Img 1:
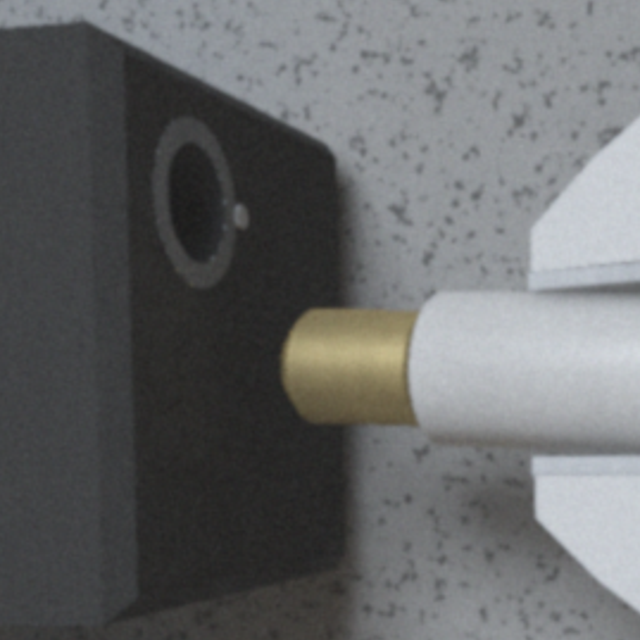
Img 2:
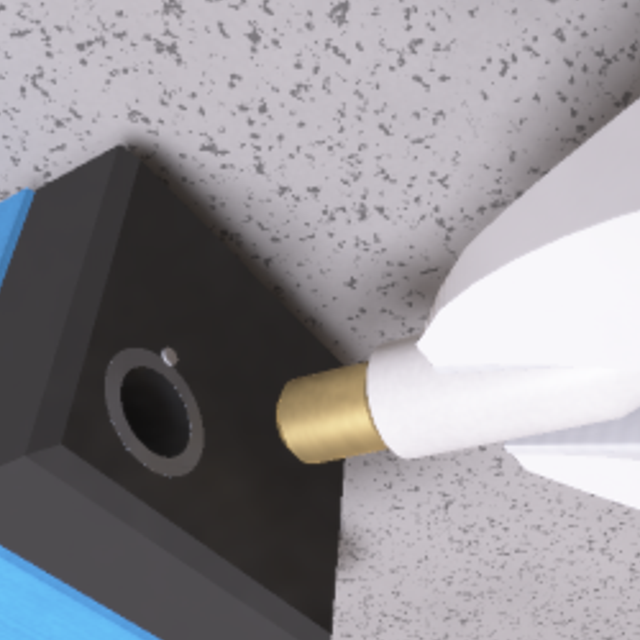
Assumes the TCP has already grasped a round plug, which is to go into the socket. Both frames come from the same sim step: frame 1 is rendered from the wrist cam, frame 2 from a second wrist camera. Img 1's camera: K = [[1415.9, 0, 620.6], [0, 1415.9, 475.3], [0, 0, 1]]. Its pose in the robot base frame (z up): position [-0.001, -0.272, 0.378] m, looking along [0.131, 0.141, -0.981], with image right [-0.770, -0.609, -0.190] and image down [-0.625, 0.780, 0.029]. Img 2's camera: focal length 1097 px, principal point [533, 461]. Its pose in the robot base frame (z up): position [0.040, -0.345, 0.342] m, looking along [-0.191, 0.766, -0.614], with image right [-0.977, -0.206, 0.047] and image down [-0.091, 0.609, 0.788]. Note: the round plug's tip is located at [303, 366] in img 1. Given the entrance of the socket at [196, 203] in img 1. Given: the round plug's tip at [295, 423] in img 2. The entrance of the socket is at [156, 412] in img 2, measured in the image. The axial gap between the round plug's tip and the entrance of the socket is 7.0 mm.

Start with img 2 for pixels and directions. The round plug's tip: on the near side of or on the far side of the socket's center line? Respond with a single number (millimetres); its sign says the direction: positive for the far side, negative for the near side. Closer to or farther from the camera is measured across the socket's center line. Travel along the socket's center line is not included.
13.1
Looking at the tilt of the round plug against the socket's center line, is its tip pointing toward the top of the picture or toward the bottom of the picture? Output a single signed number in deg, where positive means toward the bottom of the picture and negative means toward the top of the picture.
-7.8
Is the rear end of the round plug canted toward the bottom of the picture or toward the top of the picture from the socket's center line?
Down
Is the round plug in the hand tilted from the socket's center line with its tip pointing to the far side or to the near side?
Far side
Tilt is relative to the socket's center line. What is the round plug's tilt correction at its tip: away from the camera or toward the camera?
The tip needs 4.5° toward the camera.
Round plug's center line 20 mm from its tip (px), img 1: [510, 370]
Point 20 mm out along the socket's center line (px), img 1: [420, 191]
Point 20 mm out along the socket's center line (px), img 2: [311, 345]
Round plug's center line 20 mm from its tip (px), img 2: [447, 389]
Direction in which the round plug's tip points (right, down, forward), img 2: [-0.91, 0.17, 0.39]
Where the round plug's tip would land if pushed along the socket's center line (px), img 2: [247, 442]
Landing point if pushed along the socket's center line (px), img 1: [230, 368]
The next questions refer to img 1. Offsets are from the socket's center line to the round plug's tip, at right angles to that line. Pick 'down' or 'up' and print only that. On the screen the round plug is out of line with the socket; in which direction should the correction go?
up
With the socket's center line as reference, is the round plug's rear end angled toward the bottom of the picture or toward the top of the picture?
Down
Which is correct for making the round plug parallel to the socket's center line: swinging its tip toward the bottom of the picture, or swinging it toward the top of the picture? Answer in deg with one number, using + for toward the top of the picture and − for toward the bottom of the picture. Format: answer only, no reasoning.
-2.0
